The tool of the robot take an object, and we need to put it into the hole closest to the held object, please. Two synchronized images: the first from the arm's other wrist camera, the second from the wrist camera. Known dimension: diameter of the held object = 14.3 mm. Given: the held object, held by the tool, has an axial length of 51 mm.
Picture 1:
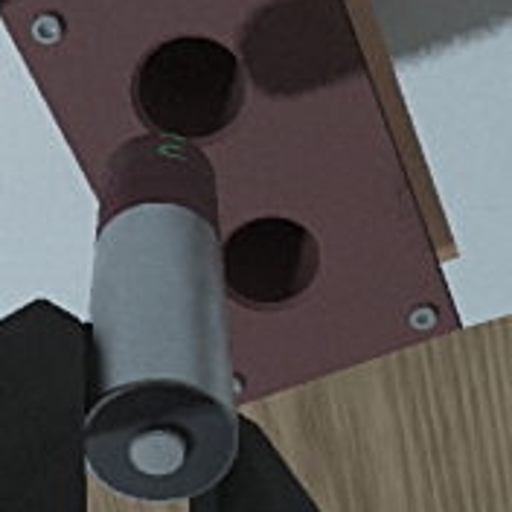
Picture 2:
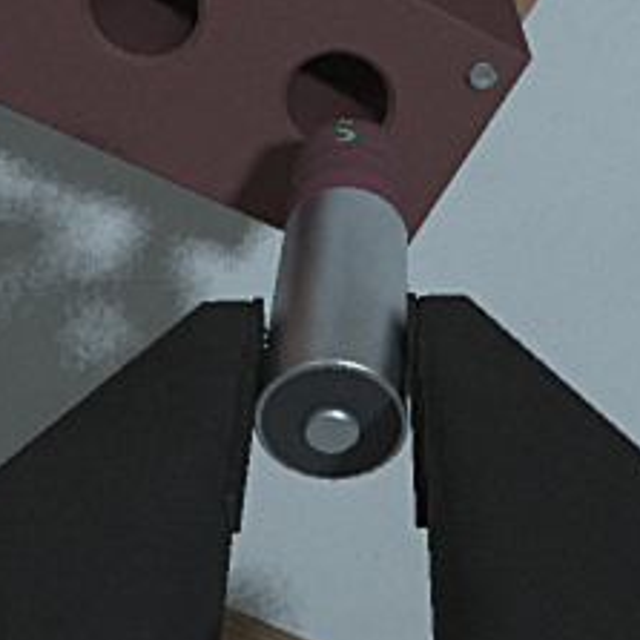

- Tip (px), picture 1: (158, 184)
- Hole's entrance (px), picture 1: (192, 91)
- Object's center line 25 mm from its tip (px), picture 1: (158, 292)
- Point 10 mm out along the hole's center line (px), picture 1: (192, 118)
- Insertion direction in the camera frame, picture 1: [-0.02, -0.52, 0.85]
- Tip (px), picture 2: (351, 167)
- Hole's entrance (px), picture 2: (337, 104)
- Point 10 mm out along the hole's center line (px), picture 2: (335, 134)
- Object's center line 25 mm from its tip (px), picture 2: (343, 274)
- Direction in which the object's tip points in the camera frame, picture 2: [0.00, -0.51, 0.86]
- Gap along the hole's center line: 27.3 mm
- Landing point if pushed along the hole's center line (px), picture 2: (354, 80)
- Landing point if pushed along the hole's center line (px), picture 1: (161, 100)

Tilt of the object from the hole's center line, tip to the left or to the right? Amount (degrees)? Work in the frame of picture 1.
1 degree left

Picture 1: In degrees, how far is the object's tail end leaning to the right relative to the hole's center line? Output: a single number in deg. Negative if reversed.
1

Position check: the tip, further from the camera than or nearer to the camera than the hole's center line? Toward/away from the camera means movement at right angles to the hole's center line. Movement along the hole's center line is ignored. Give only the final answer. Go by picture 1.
Further

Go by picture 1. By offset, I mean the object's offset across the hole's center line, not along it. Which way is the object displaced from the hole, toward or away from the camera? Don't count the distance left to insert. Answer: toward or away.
away
